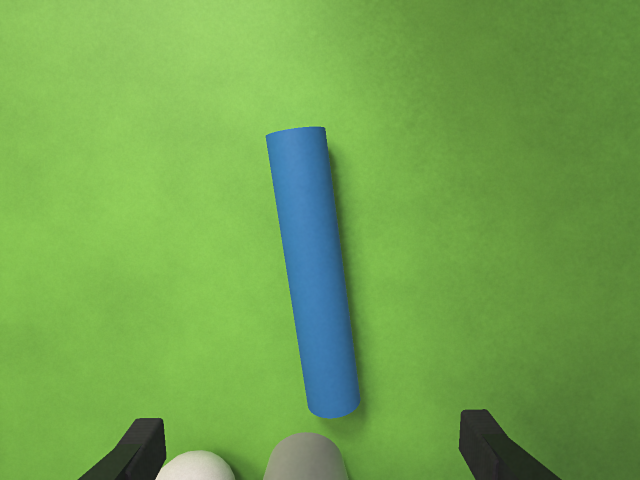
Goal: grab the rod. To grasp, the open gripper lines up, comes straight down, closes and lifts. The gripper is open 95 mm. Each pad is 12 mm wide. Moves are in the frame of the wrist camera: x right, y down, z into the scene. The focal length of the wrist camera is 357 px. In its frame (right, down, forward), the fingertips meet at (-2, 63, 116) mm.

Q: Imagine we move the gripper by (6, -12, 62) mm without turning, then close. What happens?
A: It slips out as the fingers close.

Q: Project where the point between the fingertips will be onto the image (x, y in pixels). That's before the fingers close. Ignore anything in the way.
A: (327, 343)

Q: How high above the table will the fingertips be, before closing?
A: 27 mm
